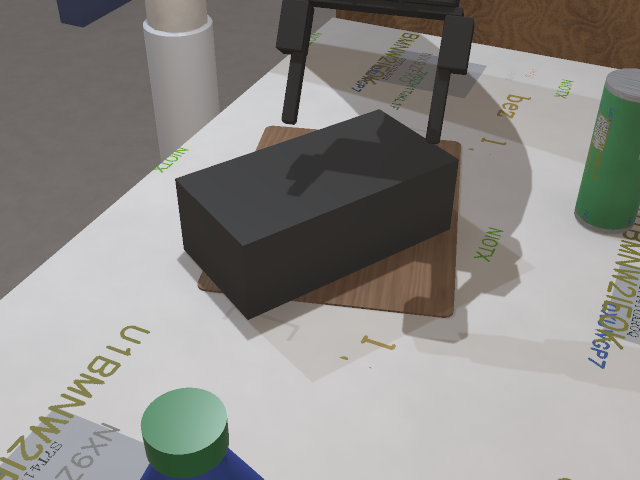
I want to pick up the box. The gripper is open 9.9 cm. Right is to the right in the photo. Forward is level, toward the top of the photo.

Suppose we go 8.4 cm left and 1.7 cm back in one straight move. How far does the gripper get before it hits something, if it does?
All the way
